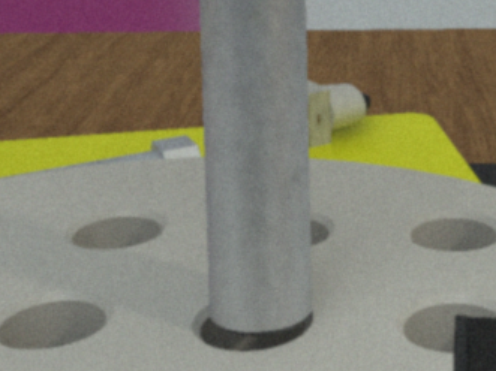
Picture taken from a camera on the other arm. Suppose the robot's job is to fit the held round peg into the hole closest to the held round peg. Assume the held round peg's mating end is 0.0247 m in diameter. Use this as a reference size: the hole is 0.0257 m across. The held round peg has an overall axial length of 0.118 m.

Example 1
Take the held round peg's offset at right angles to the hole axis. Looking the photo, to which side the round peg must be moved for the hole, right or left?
Left

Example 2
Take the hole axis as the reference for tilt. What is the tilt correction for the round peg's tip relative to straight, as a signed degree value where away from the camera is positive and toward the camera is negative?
+3°

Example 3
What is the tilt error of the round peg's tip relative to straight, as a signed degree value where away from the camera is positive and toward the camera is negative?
-3°
